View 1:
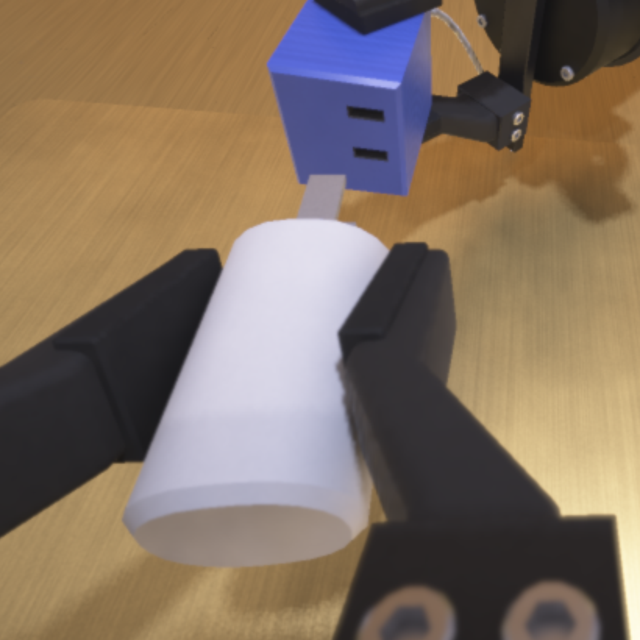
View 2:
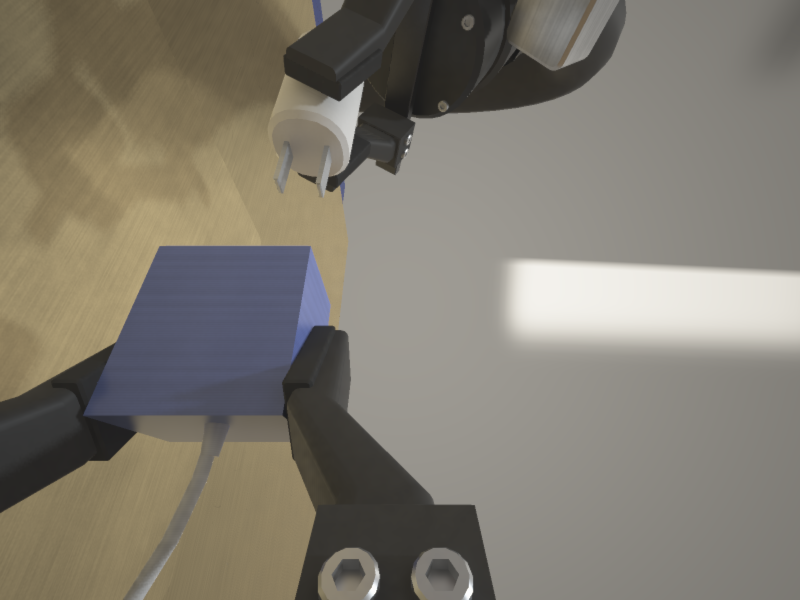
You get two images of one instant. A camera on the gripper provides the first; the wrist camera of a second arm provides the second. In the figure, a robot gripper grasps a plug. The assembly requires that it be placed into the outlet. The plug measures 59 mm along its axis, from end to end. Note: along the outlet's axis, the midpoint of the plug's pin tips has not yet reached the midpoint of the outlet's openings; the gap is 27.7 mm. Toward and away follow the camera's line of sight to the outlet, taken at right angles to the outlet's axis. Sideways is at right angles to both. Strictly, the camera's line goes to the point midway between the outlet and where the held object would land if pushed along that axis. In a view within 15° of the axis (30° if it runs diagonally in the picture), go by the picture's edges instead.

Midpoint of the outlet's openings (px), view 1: (368, 135)
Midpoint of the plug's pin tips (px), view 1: (335, 201)
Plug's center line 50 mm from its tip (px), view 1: (270, 459)
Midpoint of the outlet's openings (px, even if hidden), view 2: (259, 262)
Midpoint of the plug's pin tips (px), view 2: (298, 189)
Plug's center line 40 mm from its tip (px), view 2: (321, 100)
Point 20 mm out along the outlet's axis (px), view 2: (272, 208)
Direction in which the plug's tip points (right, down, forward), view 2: [-0.08, 0.91, -0.41]
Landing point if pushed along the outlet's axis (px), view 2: (283, 261)
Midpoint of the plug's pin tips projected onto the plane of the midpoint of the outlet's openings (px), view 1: (368, 113)
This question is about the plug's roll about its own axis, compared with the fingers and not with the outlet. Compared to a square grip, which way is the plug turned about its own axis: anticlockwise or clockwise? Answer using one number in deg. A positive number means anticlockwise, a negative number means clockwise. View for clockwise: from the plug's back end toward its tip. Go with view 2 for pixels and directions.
-7
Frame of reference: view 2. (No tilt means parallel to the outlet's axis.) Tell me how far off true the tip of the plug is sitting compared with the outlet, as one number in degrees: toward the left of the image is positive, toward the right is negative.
2°
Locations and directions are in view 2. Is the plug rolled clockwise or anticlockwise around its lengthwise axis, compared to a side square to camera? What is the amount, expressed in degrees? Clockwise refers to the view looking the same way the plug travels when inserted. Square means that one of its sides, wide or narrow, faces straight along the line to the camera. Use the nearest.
Clockwise, 21 deg
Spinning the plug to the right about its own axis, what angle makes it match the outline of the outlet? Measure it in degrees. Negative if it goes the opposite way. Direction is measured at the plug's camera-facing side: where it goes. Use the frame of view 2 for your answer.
-4
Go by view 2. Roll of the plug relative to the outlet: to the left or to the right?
Right
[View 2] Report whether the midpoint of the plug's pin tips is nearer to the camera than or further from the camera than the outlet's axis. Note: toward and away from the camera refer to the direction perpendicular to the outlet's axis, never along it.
Nearer
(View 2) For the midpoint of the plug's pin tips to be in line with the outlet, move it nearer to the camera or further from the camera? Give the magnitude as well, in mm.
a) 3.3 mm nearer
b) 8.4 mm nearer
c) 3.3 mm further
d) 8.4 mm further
c
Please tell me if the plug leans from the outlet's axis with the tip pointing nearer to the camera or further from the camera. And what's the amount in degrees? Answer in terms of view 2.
Further, 8 deg
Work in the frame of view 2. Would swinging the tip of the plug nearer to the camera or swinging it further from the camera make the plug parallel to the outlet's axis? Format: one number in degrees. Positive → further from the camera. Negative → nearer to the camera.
-8
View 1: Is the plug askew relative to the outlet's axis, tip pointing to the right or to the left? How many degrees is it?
Left, 4 deg
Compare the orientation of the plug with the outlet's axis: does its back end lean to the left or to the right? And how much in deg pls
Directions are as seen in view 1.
Right, 4 deg
